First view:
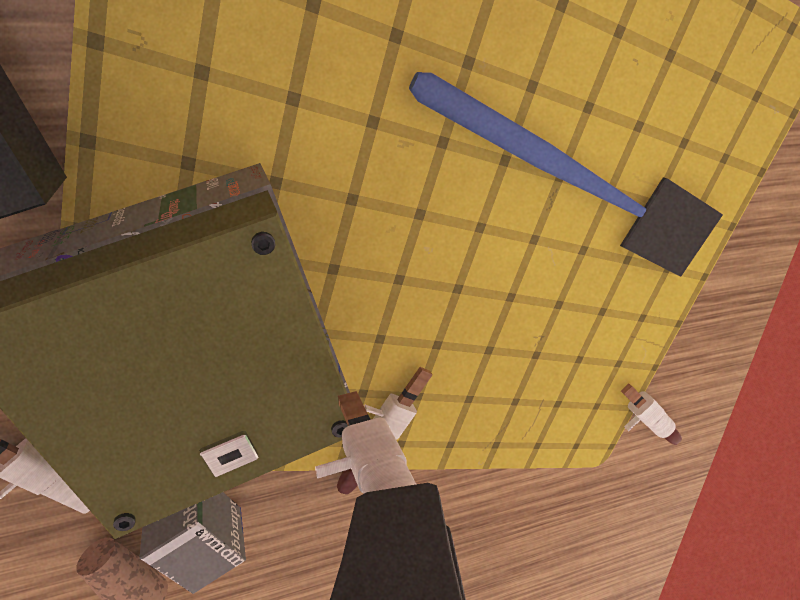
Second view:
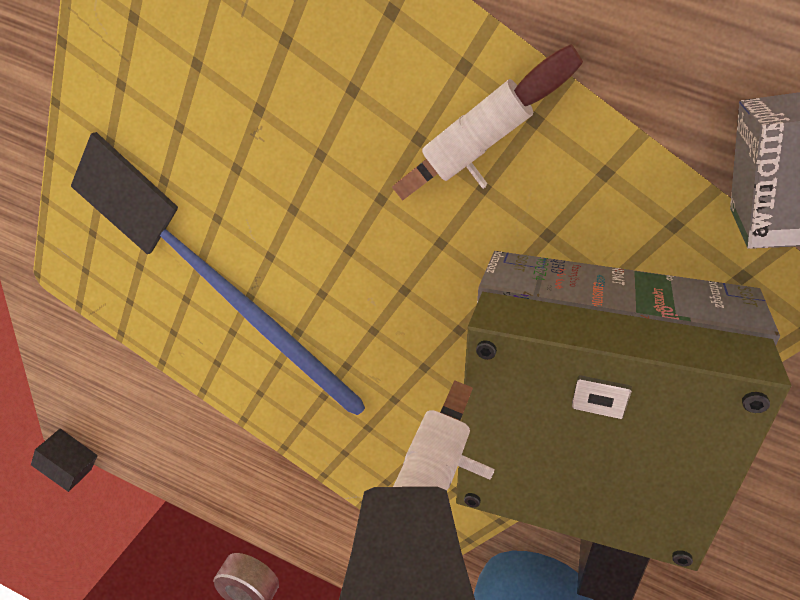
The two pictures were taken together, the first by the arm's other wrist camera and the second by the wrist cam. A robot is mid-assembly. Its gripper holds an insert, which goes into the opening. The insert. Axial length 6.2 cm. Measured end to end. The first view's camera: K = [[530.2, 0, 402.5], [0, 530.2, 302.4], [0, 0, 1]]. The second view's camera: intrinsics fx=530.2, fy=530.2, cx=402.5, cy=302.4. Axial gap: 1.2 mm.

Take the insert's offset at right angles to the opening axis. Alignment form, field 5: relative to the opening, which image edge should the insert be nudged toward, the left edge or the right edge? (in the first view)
Left edge

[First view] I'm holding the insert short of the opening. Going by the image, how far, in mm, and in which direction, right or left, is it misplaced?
33.5 mm, right

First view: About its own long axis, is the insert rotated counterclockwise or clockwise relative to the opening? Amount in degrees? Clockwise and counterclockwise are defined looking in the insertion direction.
Clockwise, 12 deg

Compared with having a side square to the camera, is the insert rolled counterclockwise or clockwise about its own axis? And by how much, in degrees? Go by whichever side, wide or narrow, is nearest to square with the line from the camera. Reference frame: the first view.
Clockwise, 15 deg

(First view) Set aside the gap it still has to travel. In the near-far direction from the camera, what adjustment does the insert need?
Move it farther from the camera.

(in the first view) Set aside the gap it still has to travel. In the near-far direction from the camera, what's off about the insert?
It's too near the camera.

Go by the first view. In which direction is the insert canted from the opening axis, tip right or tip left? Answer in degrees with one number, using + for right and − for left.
-1

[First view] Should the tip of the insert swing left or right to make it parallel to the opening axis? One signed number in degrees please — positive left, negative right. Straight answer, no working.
-1

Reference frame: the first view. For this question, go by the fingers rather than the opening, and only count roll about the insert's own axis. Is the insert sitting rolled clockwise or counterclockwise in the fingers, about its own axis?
Clockwise
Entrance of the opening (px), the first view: (229, 457)
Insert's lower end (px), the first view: (347, 397)
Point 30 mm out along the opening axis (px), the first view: (238, 550)
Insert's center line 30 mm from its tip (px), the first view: (383, 474)
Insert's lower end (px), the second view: (462, 387)
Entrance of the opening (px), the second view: (600, 400)
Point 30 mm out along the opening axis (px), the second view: (596, 497)
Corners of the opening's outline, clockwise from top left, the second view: (589, 393), (614, 398), (611, 407), (587, 402)
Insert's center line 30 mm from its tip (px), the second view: (427, 471)
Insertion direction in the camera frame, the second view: [0.33, -0.51, 0.79]
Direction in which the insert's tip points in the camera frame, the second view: [0.35, -0.51, 0.79]
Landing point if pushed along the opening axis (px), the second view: (463, 384)
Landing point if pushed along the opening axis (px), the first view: (346, 394)
